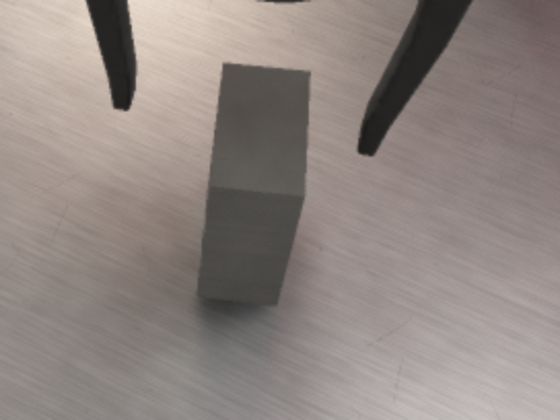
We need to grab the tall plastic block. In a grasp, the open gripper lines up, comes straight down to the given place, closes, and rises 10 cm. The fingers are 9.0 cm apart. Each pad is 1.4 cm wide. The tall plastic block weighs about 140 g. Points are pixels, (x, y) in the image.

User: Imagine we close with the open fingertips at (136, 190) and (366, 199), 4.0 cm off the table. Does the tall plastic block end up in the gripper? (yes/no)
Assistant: yes
